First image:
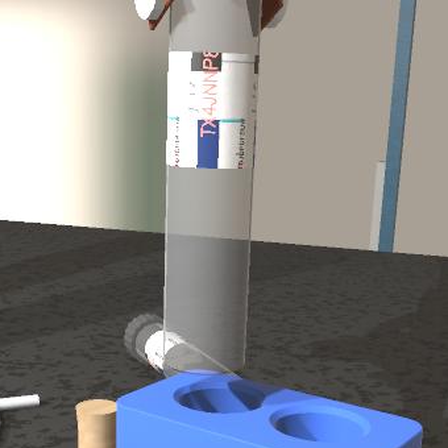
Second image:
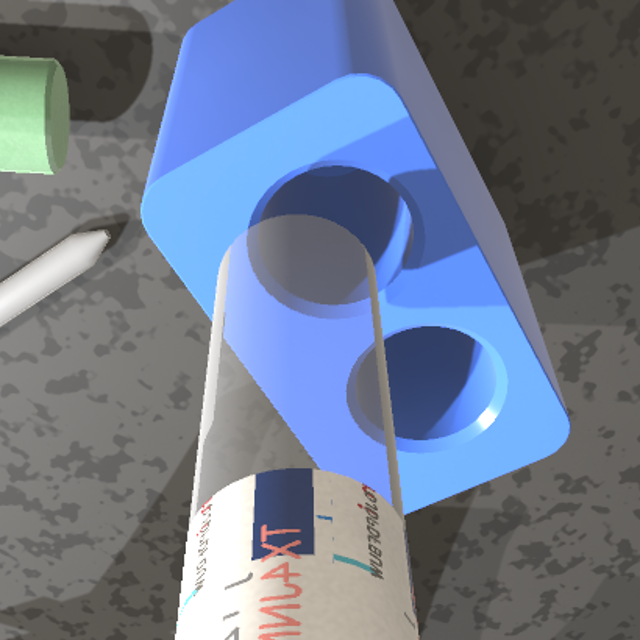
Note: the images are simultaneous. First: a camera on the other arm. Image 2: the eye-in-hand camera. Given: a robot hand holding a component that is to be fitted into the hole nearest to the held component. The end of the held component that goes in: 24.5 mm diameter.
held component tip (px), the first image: [203, 363]
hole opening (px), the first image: [220, 396]
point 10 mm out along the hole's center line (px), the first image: [221, 365]
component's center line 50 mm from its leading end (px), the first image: [209, 195]
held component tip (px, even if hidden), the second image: [296, 283]
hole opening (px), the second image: [335, 243]
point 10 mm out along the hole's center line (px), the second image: [337, 274]
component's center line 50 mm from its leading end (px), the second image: [297, 500]
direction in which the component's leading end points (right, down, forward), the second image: [0.00, -0.61, 0.79]
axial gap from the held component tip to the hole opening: 11 mm
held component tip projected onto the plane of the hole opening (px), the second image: [296, 247]
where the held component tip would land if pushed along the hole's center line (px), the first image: [202, 399]
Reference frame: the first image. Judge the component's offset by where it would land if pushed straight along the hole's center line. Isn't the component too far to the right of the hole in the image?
No
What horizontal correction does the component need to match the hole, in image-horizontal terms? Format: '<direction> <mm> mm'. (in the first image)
right 5 mm
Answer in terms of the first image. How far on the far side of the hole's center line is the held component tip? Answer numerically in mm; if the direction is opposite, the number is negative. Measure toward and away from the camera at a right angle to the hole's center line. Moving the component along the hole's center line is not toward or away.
-3
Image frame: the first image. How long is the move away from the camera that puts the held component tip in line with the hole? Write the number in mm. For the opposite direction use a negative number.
3
